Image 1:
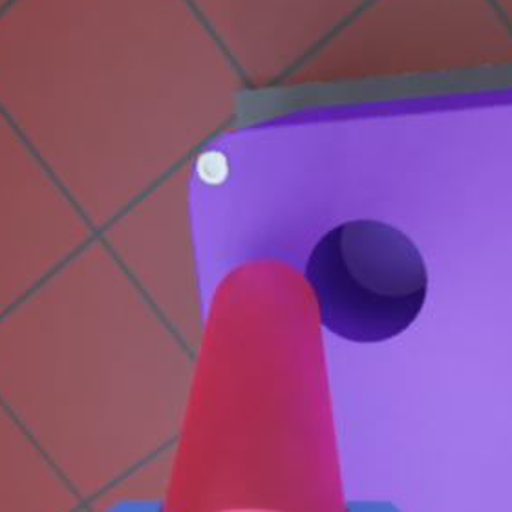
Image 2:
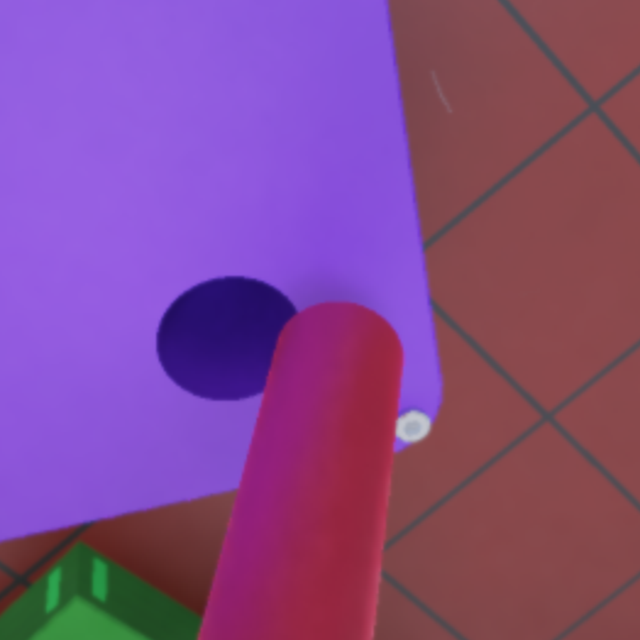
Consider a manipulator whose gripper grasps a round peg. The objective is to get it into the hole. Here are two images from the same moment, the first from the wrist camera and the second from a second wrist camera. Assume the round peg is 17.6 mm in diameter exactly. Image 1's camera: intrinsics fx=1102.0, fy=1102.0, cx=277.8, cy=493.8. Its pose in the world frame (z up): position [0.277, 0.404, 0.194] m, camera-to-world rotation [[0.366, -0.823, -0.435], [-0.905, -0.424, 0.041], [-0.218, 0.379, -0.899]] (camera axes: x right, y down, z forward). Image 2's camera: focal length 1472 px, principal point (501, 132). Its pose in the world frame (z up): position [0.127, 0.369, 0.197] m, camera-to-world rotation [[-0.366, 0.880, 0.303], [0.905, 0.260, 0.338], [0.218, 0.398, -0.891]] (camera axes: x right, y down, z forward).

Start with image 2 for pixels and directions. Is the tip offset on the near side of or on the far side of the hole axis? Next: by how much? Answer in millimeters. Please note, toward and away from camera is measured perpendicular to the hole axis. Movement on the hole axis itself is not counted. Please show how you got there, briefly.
Image 2: tip at (340, 357), hole at (230, 339)
Image 1: tip at (264, 314), hole at (365, 282)
Let g be the gap along the axis, d the offset away from image 2's camera, and s the offset to the right in image 2
s ≈ 14.6 mm
In image 2 it looks 4.2 mm out along the axis: 0.52 g + 0.85 d - 0.05 s = 4.2
In image 1 it looks 13.4 mm out along the axis: 0.25 g - 0.76 d + 0.6 s = 13.4
Solving: g = 12.7 mm, d = -1.9 mm
So: 1.9 mm to the near side
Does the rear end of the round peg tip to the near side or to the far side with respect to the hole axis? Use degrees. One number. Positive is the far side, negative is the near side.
-2
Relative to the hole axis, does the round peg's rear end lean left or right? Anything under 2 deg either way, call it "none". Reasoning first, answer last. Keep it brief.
Tip at (340, 357)
50 mm back along its center line: (292, 610)
If it were straight, that would be at (396, 607)
The difference has a component of 103.5 px left
At about 9.56 px/mm, that's 103.5 / 9.56 = 10.8 mm
Its rear end leans asin(10.8 / 50) = 12° that way, so its tip points right
So: Left
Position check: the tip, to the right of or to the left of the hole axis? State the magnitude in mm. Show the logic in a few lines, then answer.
Tip at (340, 357), hole at (230, 339)
Gap along the axis ≈ 12.9 mm
Pushed straight in, it lands at (329, 309)
Its miss has a component of 102.6 px right
Scale that way ≈ 7.05 px/mm
Offset = 102.6 / 7.05 = 14.6 mm
So: 14.6 mm right
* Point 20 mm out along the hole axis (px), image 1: (345, 309)
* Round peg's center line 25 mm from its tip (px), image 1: (262, 359)
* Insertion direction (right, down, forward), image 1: [0.22, -0.38, 0.90]
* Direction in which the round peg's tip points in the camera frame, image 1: [0.00, -0.40, 0.92]
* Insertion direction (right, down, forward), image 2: [-0.22, -0.40, 0.89]
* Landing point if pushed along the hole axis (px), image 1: (281, 297)
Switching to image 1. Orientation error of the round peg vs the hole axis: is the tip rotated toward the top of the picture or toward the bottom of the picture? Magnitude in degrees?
1 deg up
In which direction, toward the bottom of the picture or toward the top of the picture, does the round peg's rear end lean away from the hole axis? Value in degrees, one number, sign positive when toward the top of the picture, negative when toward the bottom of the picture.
-1
